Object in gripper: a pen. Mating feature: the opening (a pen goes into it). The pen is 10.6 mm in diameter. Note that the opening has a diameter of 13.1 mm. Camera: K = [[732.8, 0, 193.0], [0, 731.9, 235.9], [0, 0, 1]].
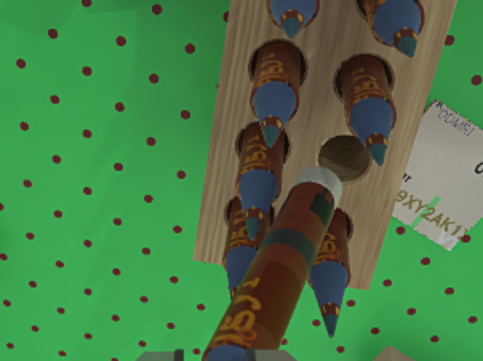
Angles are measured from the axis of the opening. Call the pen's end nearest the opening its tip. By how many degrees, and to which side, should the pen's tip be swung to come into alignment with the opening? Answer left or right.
12 degrees, left
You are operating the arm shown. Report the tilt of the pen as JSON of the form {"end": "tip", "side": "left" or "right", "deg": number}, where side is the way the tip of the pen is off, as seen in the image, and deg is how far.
{"end": "tip", "side": "right", "deg": 12}
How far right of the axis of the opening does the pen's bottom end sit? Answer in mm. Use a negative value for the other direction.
-6
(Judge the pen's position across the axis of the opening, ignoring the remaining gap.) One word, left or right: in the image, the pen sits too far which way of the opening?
left
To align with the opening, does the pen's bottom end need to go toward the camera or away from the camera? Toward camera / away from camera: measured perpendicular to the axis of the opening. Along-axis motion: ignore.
Away
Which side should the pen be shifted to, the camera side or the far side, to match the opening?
The far side, 4 mm.
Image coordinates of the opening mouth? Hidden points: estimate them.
[343, 159]
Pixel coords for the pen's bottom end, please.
[319, 185]
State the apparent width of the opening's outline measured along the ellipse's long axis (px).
53
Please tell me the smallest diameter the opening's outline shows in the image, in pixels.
47
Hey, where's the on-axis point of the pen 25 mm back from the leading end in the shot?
[293, 240]
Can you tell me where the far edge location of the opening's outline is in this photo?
[345, 182]
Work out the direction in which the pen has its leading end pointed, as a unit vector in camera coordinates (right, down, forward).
[0.34, -0.49, 0.80]
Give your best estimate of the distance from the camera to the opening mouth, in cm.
19.1 cm
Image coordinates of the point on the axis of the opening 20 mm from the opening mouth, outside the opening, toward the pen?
[347, 195]
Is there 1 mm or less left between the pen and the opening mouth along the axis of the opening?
No
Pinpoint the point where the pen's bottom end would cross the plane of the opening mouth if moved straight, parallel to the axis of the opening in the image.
[317, 146]
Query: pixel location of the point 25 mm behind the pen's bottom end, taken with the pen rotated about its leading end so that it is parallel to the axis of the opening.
[321, 242]
